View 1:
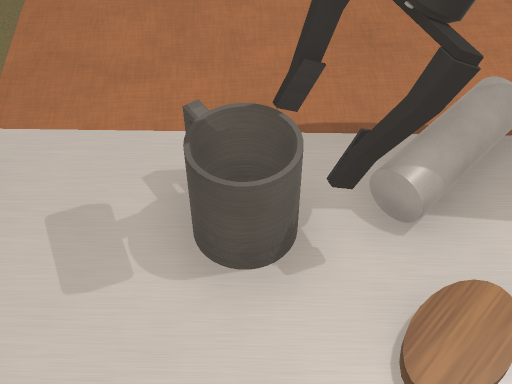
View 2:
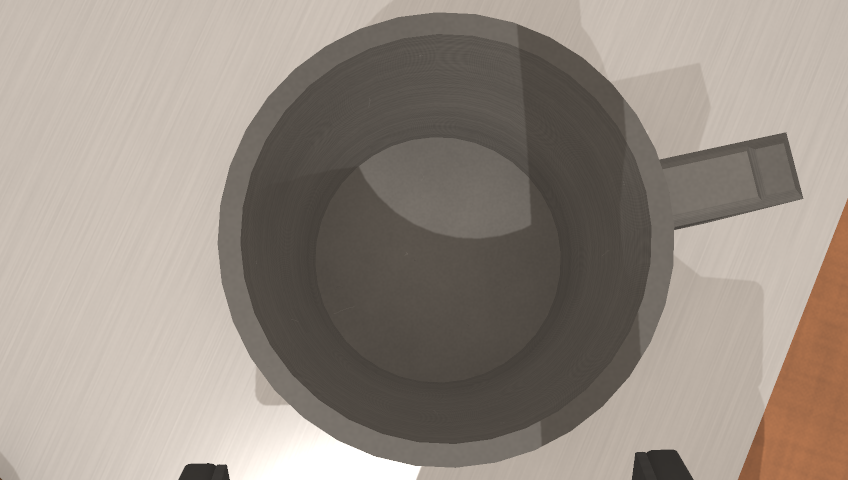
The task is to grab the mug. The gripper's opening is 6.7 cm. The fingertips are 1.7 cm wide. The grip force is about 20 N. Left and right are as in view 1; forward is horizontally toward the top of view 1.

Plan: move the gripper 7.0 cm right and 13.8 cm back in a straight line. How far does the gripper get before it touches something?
All the way
